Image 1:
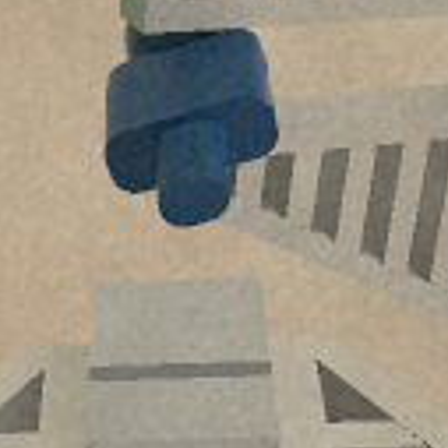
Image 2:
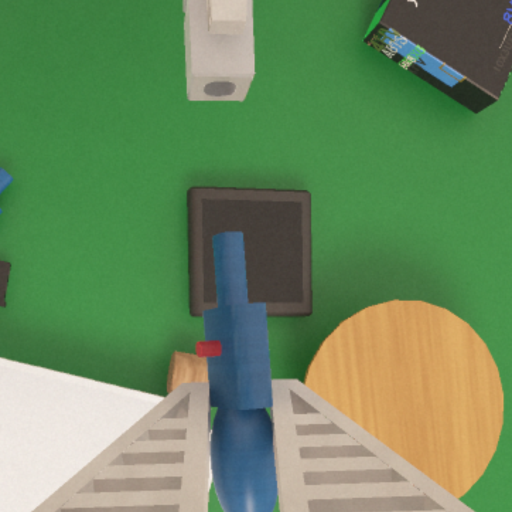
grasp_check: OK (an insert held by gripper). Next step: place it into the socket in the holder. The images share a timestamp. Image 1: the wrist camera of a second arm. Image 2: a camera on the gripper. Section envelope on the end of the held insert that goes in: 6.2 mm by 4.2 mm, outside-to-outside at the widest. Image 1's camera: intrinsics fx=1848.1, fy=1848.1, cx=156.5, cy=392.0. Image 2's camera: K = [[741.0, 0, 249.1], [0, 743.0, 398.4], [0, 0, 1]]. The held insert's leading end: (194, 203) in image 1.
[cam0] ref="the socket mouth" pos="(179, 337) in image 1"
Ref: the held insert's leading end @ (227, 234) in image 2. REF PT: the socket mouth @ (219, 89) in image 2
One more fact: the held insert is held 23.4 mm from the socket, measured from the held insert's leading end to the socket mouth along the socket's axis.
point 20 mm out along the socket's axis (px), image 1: (175, 222)
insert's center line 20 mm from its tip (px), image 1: (188, 107)
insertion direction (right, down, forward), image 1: [0.00, 0.50, -0.87]
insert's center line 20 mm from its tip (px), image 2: (237, 358)
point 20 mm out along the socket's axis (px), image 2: (225, 215)
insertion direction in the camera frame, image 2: [-0.04, -1.00, -0.06]
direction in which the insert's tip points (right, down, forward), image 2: [-0.08, -0.99, -0.07]
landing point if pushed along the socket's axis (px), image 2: (221, 85)
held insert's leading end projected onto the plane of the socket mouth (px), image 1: (201, 336)
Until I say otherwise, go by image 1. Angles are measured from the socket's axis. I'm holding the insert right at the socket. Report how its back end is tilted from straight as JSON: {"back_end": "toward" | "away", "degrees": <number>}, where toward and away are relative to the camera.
{"back_end": "toward", "degrees": 2.0}
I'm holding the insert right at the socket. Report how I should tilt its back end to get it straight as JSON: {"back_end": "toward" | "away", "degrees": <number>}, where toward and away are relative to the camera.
{"back_end": "away", "degrees": 2.0}
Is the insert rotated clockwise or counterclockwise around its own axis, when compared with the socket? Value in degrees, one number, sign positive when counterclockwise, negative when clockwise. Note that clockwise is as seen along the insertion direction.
-15.9
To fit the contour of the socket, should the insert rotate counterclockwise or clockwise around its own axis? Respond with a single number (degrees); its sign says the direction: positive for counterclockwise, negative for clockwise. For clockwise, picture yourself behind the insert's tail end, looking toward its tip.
15.9
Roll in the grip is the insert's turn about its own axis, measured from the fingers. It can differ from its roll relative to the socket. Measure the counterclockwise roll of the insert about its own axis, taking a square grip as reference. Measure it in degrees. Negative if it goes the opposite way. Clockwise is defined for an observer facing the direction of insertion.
-23.3
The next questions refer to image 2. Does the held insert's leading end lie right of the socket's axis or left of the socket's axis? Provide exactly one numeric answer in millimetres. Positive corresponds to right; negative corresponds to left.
0.3
